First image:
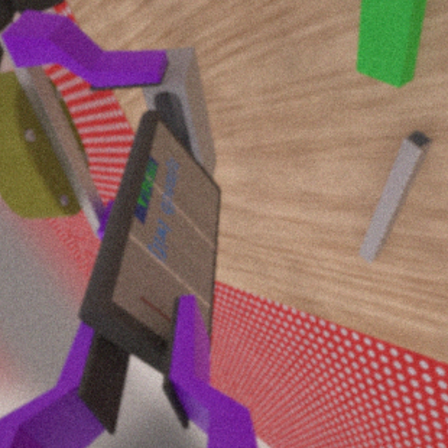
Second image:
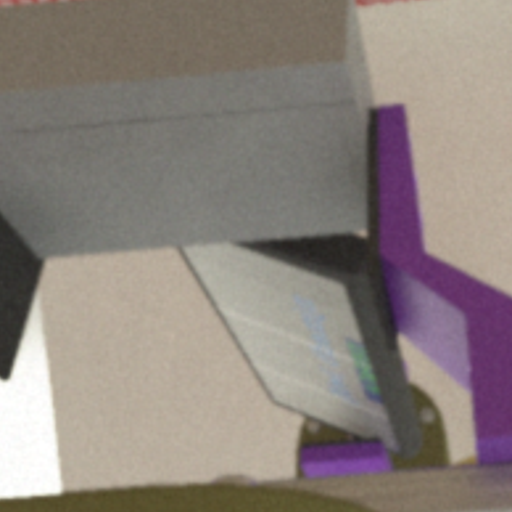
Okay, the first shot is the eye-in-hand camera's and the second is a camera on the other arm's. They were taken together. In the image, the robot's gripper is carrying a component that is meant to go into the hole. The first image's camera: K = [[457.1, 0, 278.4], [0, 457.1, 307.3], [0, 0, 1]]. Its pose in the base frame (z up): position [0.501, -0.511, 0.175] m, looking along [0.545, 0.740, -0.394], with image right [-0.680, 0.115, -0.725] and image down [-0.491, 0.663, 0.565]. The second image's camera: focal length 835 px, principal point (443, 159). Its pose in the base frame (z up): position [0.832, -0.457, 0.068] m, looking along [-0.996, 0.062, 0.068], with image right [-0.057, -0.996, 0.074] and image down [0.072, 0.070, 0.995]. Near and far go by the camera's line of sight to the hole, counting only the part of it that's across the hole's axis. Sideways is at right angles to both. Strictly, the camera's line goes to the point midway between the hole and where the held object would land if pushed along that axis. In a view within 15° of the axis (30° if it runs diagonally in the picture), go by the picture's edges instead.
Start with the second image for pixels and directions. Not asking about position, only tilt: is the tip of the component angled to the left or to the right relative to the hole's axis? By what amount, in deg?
Left, 1°

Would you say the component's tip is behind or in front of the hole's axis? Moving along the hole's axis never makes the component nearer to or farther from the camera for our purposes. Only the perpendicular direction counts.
Behind

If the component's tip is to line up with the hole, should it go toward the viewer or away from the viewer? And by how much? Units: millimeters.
Toward, 3.1 mm

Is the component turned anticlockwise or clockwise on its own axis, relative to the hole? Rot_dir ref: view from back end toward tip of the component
Anticlockwise

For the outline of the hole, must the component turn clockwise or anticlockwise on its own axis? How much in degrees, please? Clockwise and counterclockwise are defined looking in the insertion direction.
Clockwise, 26°

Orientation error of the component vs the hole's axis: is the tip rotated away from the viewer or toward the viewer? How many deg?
Toward, 2°

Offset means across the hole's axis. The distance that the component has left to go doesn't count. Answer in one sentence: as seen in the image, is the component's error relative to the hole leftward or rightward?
Its error is rightward.

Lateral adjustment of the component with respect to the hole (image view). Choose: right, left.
Left

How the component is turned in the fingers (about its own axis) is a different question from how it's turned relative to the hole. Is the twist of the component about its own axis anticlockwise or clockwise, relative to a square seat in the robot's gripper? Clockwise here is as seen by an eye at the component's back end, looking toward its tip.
Anticlockwise

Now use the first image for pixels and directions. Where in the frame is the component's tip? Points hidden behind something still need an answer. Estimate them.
(184, 156)

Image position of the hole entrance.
(179, 148)

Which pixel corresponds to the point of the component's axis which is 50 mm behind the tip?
(171, 229)

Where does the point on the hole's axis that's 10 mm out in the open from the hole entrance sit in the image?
(176, 159)

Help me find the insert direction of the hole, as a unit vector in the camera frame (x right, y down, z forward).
[0.00, -0.76, 0.65]

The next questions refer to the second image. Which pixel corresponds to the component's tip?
(255, 219)

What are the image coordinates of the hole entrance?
(217, 200)

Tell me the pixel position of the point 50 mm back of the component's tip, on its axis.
(306, 332)

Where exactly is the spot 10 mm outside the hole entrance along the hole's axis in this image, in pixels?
(232, 231)

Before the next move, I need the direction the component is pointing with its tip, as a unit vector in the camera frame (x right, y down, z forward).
[-0.07, -0.60, -0.80]

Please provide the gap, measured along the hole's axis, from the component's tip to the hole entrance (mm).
13.2 mm

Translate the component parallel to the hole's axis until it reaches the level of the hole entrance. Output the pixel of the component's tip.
(237, 177)

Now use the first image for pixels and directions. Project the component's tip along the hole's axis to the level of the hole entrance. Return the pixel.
(187, 141)
